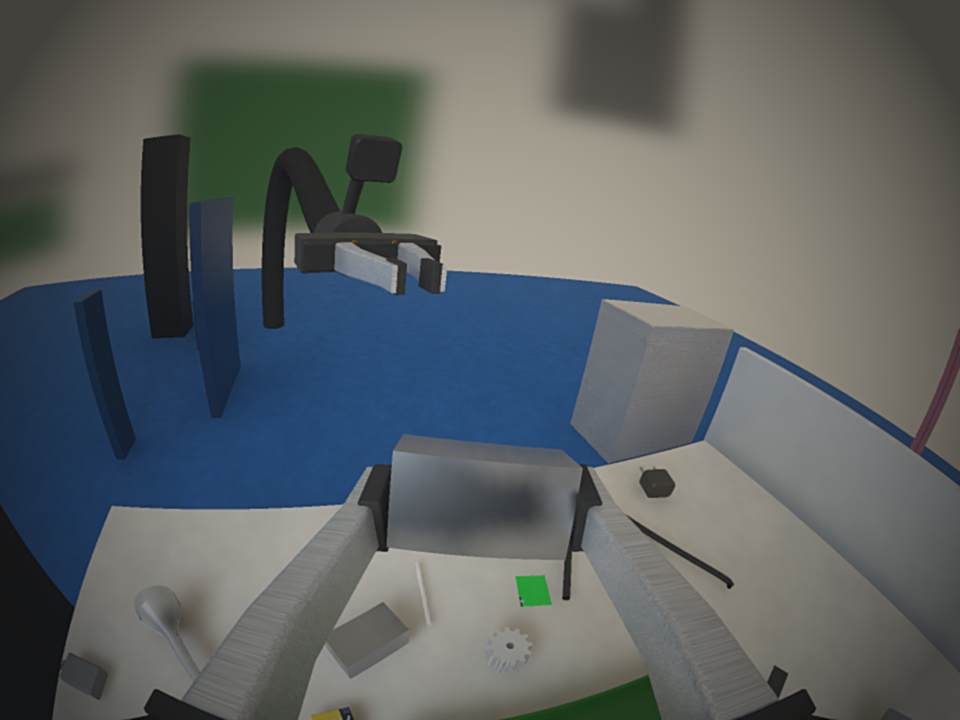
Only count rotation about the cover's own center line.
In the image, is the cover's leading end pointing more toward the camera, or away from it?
away
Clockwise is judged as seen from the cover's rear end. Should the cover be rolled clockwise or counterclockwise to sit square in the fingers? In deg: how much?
6.7 degrees counterclockwise
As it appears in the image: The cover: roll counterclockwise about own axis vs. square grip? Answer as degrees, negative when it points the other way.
-6.7
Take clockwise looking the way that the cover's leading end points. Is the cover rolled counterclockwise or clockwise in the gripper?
clockwise
